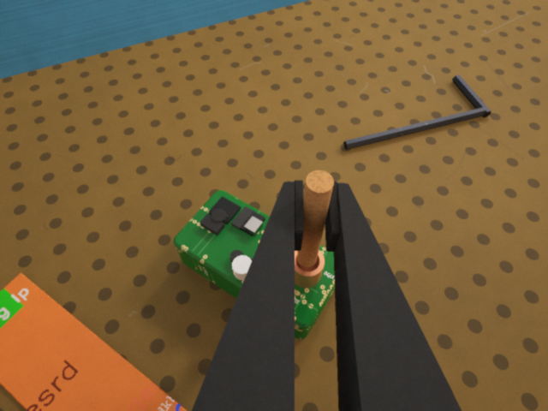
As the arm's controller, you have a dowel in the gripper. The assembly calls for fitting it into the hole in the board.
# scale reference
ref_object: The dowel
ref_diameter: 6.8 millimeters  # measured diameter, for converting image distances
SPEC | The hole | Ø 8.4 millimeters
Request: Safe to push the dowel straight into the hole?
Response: Yes. It's lined up and straight, so guide it straight in.

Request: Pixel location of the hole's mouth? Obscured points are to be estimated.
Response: (307, 260)

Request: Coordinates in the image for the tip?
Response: (306, 258)

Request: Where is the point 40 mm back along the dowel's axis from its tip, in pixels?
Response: (318, 191)

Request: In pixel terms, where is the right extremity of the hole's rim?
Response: (319, 262)

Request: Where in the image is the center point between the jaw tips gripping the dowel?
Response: (314, 191)

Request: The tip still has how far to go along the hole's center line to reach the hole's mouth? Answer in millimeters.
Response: 3 mm

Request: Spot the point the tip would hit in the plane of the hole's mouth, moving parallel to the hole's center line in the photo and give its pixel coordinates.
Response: (306, 261)

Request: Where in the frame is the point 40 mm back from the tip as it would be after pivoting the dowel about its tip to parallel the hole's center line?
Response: (318, 190)

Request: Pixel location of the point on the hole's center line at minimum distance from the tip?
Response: (308, 256)

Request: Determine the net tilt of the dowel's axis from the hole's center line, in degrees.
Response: 0°
